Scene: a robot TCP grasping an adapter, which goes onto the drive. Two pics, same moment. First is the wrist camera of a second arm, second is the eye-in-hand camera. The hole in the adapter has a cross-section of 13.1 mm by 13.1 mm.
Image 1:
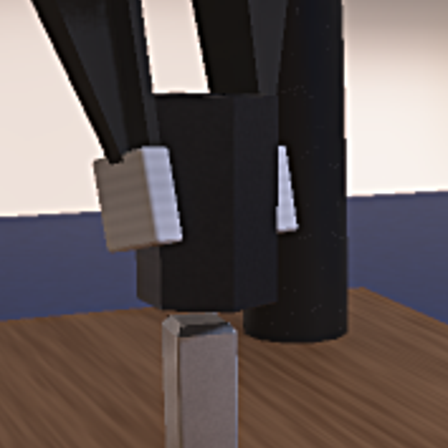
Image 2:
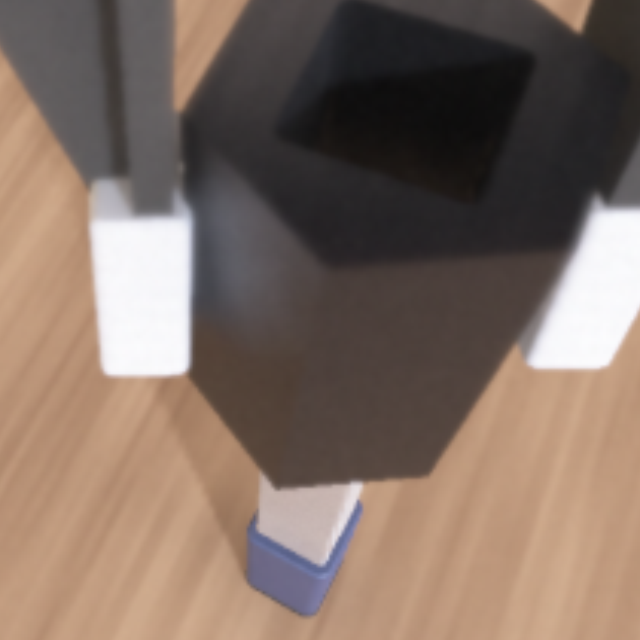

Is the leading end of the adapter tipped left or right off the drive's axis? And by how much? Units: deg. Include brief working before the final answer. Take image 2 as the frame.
Leading end at (329, 365)
30 mm back along its center line: (382, 179)
If it were straight, that would be at (365, 189)
The difference has a component of 14.7 px right
At about 14.74 px/mm, that's 14.7 / 14.74 = 1.0 mm
Its tail end leans asin(1.0 / 30) = 2° that way, so its leading end points left
So: left, 2°
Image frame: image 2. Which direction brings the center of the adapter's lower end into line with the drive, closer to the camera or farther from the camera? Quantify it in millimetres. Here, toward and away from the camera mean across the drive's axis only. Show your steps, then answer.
Image 2: leading end at (329, 365), drive at (345, 342)
Image 1: leading end at (207, 301), drive at (198, 318)
Let g be the gap along the axis, d the offset away from image 2's camera, and s the offset to the right in image 2
s ≈ -1.0 mm
In image 2 it looks -2.5 mm out along the axis: 0.44 g + 0.9 d + 0.01 s = -2.5
In image 1 it looks 3.5 mm out along the axis: 0.97 g + 0.21 d + 0.12 s = 3.5
Solving: g = 4.8 mm, d = -5.1 mm
So: farther, 5.1 mm
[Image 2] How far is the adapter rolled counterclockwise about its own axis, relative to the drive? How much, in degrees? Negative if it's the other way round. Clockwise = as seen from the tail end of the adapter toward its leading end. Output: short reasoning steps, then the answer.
Across its leading end, its midline runs from (216, 319) to (450, 413)
Matched to the drive, that would run from (221, 310) to (446, 423)
So it's rolled about 5° counterclockwise
So: +5
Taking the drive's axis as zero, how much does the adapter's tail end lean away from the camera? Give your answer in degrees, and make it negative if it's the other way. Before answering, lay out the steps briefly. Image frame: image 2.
Leading end at (329, 365)
30 mm back along its center line: (382, 179)
If it were straight, that would be at (365, 189)
The difference has a component of 13.6 px farther from the camera
At about 11.96 px/mm, that's 13.6 / 11.96 = 1.1 mm
Its tail end leans asin(1.1 / 30) = 2° that way, so its leading end points closer to the camera
So: +2
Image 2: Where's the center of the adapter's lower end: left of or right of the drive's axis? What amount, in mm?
left, 1.0 mm
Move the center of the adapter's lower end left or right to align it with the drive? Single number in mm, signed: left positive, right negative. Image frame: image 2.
-1.0
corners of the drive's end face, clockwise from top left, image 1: (166, 314), (215, 311), (231, 322), (180, 326)
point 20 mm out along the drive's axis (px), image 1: (196, 218)
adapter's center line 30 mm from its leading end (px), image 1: (204, 143)
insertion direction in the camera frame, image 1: [-0.01, 0.92, 0.40]
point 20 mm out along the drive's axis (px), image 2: (367, 242)
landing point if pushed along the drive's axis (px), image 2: (325, 384)
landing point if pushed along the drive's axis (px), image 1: (207, 324)
